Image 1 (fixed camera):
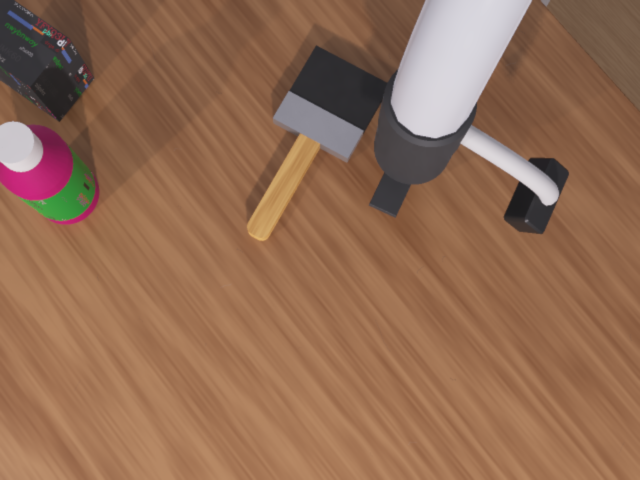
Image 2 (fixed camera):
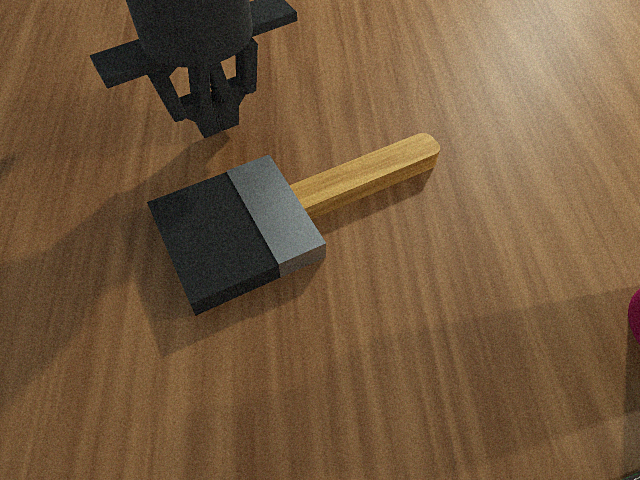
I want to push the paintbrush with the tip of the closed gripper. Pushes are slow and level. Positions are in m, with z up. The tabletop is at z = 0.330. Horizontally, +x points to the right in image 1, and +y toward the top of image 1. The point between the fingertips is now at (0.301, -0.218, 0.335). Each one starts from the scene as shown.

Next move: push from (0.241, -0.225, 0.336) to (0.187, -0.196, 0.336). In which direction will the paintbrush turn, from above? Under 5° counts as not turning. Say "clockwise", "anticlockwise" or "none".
clockwise

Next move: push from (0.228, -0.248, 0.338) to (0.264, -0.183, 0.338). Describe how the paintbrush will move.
It slides, and turns counterclockwise by about 30° (seen from above).

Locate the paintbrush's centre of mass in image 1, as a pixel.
(316, 129)

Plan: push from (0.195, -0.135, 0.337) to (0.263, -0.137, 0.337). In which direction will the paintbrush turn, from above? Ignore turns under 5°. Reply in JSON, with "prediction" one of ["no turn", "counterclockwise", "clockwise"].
{"prediction": "clockwise"}

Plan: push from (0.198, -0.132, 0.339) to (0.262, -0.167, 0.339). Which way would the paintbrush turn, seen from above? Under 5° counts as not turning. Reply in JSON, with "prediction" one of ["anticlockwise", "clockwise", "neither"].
{"prediction": "clockwise"}

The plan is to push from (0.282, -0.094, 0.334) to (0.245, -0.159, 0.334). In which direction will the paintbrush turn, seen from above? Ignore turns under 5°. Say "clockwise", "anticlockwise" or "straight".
straight

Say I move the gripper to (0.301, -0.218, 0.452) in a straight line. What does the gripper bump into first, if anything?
Nothing

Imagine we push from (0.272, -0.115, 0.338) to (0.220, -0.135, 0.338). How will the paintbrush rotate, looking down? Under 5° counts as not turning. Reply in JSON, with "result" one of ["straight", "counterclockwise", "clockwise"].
{"result": "counterclockwise"}

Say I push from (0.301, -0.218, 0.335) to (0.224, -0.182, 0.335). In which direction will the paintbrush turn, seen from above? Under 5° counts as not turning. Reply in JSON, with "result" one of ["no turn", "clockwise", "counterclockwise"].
{"result": "no turn"}

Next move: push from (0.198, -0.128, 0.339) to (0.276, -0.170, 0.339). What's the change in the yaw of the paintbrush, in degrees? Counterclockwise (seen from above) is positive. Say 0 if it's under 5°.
-39

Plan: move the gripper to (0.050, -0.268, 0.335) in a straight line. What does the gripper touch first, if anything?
The paintbrush
